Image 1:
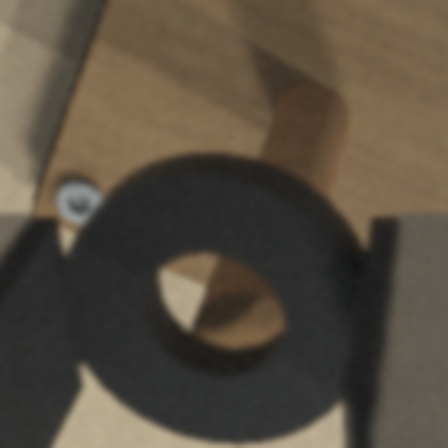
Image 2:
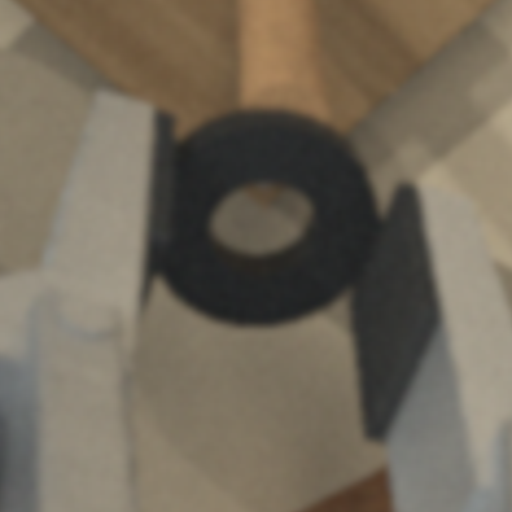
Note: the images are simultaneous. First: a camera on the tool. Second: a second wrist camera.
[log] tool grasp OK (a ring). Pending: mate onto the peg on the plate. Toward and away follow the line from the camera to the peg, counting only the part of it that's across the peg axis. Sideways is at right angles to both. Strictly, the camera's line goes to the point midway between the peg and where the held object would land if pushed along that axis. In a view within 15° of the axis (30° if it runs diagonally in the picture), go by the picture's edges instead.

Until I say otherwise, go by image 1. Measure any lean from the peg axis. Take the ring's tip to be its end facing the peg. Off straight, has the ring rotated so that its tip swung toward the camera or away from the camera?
Toward the camera
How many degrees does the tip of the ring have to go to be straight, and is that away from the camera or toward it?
3°, away from the camera
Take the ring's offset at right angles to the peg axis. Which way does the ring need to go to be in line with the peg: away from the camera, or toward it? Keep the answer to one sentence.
It needs to go away from the camera.
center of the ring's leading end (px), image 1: (228, 288)
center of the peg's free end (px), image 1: (243, 340)
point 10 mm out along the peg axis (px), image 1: (222, 405)
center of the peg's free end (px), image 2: (285, 122)
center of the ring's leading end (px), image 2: (259, 208)
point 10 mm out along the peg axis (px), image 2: (288, 168)
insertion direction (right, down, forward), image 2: [0.00, -0.46, 0.89]
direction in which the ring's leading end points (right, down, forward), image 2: [-0.09, -0.45, 0.89]
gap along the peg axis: 5.2 mm
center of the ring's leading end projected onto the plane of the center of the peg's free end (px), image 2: (258, 184)
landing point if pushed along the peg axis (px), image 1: (239, 258)
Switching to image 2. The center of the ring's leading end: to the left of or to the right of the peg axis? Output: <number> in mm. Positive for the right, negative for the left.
-3.1
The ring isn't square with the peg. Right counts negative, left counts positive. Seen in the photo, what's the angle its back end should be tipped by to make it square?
5°
